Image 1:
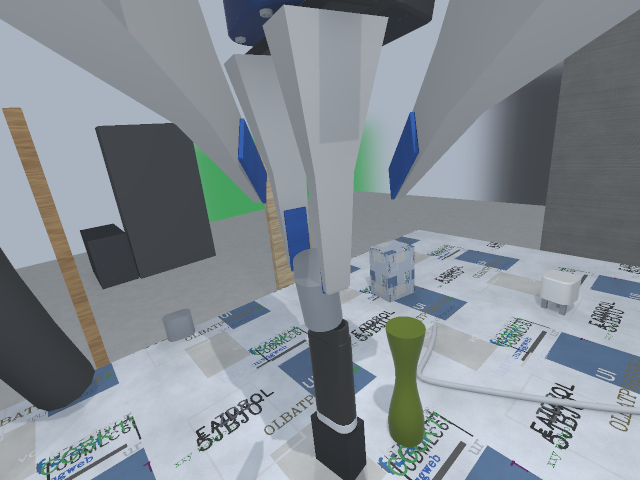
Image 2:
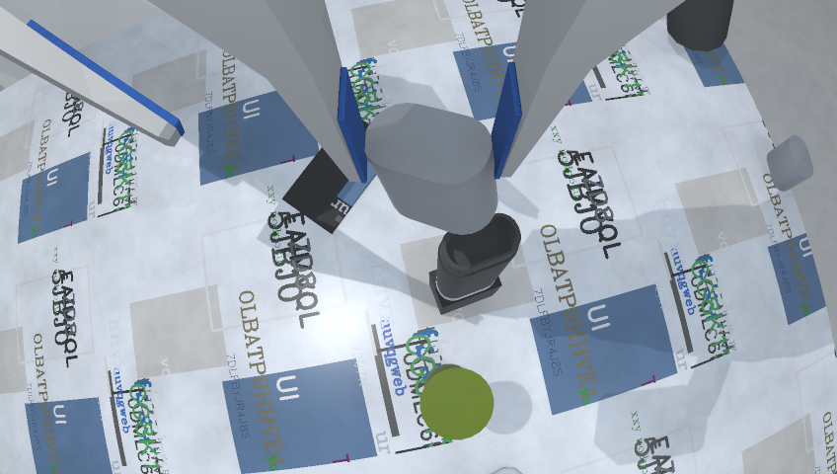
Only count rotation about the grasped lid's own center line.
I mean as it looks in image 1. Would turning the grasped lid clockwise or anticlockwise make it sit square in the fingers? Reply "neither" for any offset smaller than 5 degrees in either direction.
anticlockwise
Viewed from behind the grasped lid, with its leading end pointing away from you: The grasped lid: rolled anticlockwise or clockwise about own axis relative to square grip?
clockwise
